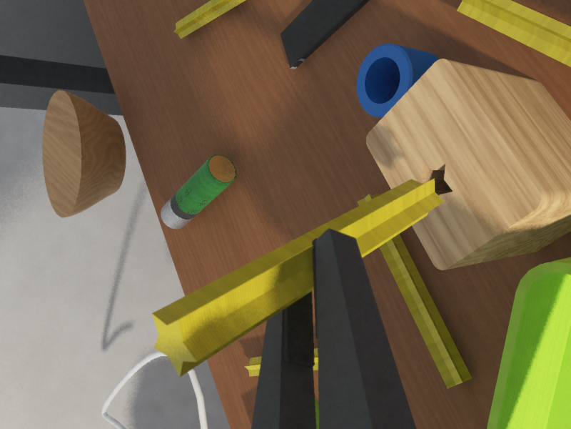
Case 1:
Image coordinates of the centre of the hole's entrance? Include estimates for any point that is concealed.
(432, 183)

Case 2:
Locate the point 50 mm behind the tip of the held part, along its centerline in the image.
(296, 270)

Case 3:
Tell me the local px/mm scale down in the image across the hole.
3.8

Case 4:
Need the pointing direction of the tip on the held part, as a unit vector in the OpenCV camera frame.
[0.64, -0.29, 0.72]

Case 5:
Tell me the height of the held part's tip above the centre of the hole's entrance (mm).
11 mm

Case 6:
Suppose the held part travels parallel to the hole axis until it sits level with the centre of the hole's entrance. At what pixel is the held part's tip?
(450, 194)

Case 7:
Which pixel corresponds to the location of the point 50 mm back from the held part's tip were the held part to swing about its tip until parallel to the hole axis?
(258, 202)

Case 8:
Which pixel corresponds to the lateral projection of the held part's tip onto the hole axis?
(406, 184)

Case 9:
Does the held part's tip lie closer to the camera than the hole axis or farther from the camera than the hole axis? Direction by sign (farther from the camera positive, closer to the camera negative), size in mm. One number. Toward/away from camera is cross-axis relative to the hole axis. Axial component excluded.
-5

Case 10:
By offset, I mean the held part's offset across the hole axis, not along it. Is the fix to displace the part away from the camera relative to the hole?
Yes

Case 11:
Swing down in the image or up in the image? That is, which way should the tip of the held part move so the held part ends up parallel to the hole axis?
down

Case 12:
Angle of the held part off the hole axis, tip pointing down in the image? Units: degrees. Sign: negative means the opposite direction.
-13.9

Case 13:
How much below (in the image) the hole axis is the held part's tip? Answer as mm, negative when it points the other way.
3

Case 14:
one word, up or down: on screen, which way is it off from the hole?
down

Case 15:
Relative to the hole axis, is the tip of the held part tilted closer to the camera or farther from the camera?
farther

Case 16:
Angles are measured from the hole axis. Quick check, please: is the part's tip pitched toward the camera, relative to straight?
No

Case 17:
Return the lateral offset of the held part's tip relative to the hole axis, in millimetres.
6 mm
